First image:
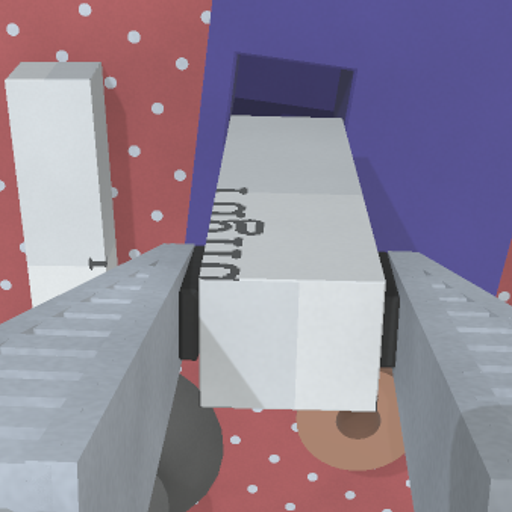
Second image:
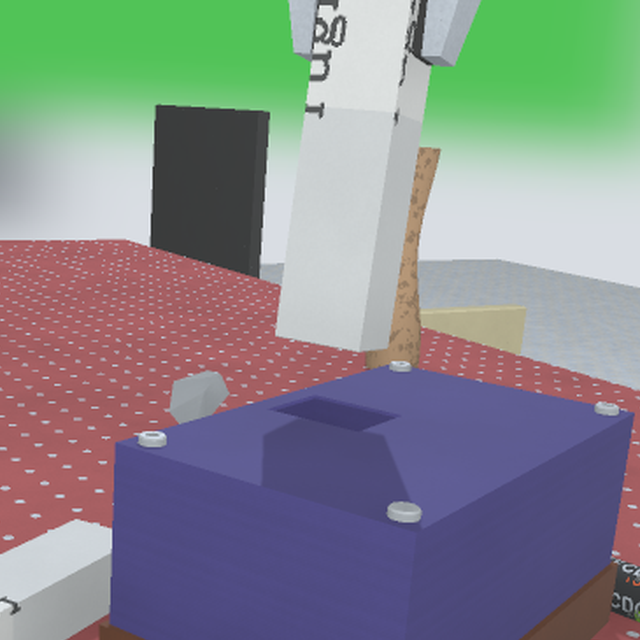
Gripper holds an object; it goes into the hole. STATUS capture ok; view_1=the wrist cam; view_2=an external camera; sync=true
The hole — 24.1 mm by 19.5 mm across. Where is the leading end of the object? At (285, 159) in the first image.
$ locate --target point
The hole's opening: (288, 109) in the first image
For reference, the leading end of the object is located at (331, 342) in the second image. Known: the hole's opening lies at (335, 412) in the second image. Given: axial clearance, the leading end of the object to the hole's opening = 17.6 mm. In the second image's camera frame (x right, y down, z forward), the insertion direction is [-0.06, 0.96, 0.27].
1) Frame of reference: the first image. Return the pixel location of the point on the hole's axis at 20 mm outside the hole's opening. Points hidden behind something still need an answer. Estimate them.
(287, 141)

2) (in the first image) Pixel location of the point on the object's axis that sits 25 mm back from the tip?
(286, 195)

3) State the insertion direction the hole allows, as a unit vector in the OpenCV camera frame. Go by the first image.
[0.03, -0.45, 0.89]

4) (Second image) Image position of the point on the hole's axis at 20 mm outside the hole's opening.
(342, 330)

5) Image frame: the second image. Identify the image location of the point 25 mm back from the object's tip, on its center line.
(347, 234)

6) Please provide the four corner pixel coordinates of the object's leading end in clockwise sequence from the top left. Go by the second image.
(274, 336), (306, 333), (387, 349), (359, 352)

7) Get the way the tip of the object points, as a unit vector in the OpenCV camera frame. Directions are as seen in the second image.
[-0.13, 0.97, 0.19]

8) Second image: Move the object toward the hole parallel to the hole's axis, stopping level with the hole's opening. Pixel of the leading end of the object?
(325, 415)

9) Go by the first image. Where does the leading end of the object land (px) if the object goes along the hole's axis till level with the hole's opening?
(286, 129)

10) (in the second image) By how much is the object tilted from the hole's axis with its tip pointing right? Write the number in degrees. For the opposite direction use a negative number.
-3

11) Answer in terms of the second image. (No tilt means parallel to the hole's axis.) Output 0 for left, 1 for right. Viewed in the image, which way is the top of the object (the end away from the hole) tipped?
1

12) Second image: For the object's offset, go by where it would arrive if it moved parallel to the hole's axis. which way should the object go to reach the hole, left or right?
right

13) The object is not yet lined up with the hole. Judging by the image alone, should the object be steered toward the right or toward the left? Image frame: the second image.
Toward the right

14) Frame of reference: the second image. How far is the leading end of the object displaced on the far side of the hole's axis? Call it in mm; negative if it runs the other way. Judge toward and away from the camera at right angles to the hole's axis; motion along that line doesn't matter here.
-3.9

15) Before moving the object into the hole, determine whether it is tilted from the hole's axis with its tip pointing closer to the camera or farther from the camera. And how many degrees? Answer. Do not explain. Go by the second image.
5° closer

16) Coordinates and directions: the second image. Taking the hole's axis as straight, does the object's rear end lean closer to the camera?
No

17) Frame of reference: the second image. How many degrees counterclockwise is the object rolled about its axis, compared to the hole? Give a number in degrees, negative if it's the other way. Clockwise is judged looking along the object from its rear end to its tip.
7

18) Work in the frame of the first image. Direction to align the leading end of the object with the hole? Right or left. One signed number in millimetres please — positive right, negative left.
0.4
